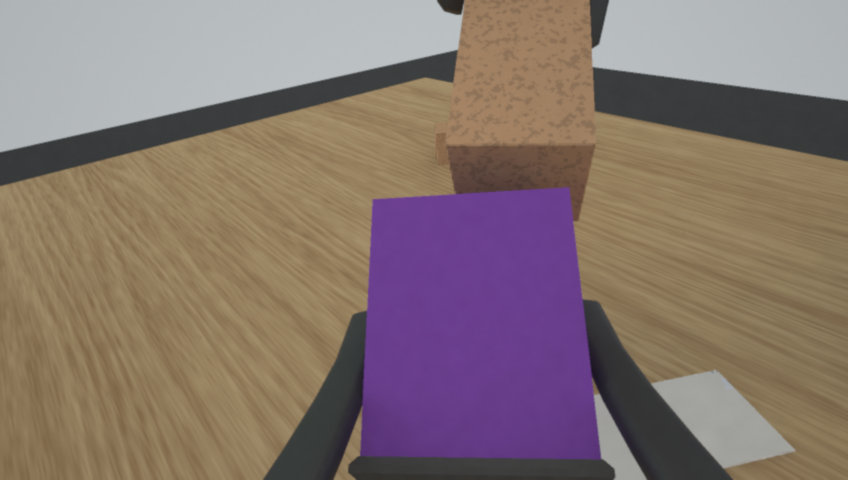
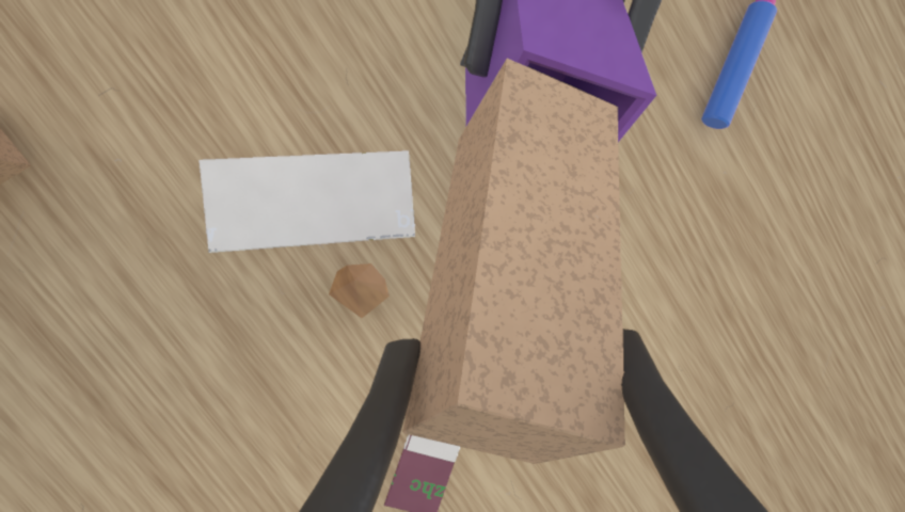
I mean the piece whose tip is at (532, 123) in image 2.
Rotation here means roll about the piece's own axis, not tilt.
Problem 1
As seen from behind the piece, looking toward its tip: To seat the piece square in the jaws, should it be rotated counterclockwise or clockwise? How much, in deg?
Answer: counterclockwise, 28°

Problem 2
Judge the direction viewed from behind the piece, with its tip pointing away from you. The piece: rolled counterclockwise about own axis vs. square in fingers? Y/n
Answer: no

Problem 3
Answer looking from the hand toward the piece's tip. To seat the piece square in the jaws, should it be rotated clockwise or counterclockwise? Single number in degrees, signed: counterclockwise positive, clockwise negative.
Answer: 28

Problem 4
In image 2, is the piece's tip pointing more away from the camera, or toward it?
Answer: away
